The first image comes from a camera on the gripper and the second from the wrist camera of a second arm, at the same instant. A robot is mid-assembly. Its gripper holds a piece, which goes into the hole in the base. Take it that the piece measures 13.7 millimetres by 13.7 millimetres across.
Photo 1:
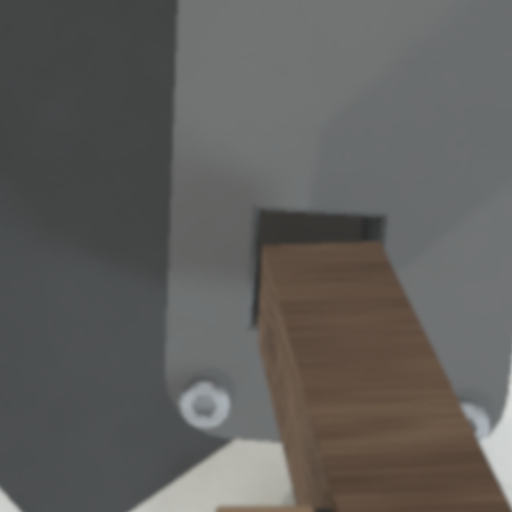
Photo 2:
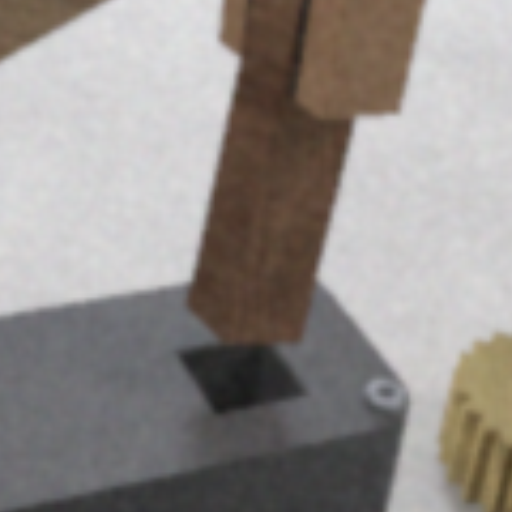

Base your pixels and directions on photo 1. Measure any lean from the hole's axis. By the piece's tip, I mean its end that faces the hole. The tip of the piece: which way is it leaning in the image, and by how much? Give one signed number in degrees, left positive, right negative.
9°
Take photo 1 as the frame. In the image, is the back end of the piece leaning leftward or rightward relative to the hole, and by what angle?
Rightward, 9°
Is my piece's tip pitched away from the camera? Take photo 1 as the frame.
No.
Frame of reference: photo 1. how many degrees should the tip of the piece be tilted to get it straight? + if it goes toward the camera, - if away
-14°
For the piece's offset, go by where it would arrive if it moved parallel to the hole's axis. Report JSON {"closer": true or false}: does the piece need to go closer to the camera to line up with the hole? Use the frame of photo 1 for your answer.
{"closer": false}
